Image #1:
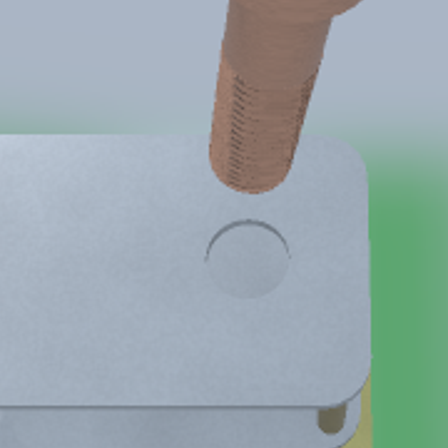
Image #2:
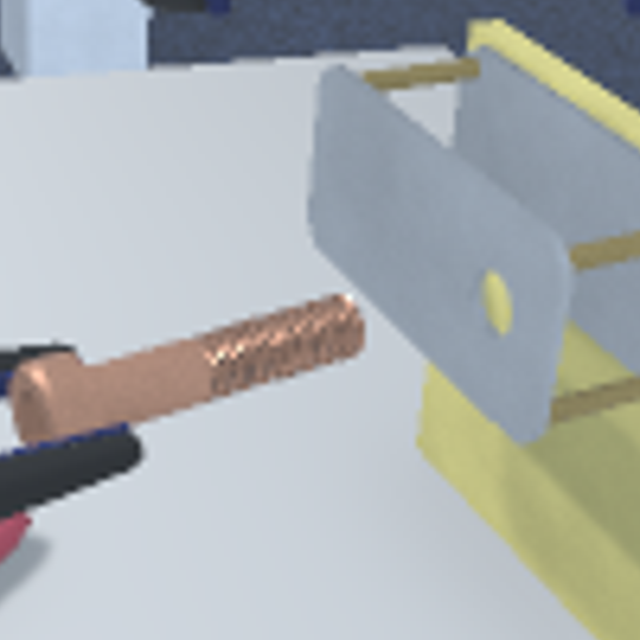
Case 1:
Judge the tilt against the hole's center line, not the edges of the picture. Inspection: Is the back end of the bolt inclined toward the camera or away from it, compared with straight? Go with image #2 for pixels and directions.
The back end is inclined 6° toward the camera.
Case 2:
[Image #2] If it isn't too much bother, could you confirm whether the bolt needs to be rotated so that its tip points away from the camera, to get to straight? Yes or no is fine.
No
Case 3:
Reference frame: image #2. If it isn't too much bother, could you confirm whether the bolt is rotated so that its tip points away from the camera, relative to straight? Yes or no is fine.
Yes
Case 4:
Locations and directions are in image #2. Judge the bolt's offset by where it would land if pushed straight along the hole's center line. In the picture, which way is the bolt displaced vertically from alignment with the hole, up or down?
Up
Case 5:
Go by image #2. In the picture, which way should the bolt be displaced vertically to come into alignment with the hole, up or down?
Down
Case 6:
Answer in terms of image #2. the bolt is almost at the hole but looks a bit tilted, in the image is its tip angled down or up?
its tip is angled up.
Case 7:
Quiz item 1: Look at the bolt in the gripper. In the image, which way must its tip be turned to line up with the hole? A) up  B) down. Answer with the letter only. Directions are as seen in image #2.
B
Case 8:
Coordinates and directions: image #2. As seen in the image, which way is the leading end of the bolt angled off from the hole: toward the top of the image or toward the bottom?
top
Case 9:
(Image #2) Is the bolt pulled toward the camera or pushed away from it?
pulled
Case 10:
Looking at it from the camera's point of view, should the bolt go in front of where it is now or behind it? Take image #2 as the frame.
behind
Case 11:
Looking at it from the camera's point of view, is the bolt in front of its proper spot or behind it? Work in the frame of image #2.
front
